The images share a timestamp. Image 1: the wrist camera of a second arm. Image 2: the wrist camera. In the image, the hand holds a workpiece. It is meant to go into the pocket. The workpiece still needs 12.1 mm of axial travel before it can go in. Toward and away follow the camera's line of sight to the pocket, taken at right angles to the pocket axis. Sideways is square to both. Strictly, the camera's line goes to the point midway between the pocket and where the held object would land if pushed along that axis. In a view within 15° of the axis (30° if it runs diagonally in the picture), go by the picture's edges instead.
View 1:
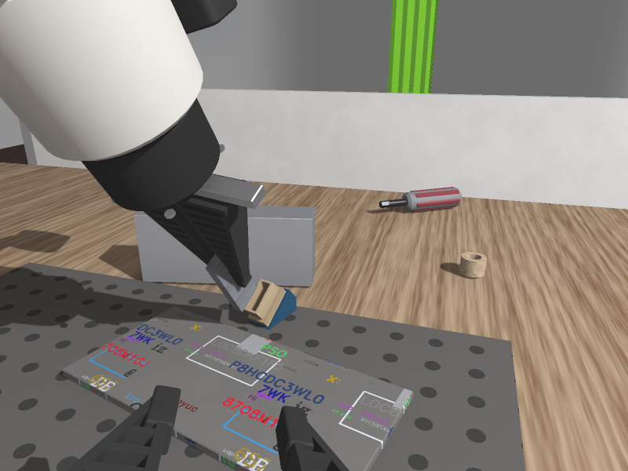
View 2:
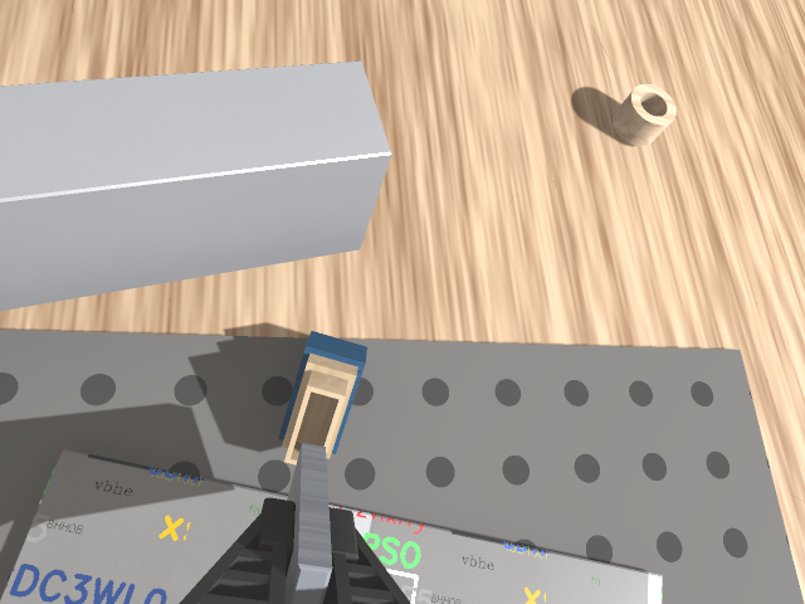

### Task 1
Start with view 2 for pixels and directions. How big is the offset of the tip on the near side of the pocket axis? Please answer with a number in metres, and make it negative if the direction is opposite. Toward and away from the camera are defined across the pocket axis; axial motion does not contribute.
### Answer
-0.0078
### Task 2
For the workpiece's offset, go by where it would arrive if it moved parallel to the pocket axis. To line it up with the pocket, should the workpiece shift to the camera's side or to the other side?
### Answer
the camera's side
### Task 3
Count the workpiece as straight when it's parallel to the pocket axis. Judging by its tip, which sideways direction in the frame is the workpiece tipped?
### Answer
Left
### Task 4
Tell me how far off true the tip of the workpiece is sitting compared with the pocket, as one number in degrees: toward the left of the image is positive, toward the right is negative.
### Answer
6°
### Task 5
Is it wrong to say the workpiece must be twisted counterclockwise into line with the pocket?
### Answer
Yes
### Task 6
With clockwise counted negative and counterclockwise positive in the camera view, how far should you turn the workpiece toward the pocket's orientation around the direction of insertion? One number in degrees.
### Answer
-2°
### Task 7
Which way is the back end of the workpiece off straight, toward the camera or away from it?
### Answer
Toward the camera, by 7°.
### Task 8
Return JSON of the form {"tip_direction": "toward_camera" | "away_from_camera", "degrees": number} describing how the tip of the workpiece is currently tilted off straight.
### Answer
{"tip_direction": "away_from_camera", "degrees": 7}
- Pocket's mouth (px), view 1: (258, 295)
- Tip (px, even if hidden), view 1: (246, 298)
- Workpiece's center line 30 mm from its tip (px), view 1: (230, 274)
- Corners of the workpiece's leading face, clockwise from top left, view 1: (250, 286), (256, 288), (242, 311), (236, 309)
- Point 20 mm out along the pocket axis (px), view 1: (245, 283)
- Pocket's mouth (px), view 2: (314, 429)
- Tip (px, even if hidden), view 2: (304, 478)
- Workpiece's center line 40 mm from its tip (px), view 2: (302, 577)
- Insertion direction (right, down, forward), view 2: [-0.03, -0.29, 0.96]
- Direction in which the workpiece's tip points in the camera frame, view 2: [-0.16, -0.20, 0.97]
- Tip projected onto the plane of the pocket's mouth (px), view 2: (310, 454)
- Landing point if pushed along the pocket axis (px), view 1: (254, 306)
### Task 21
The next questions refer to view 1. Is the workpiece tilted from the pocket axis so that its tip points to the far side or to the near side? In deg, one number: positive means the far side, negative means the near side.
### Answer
3
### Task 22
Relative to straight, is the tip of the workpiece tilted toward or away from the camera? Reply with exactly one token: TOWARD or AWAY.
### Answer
AWAY
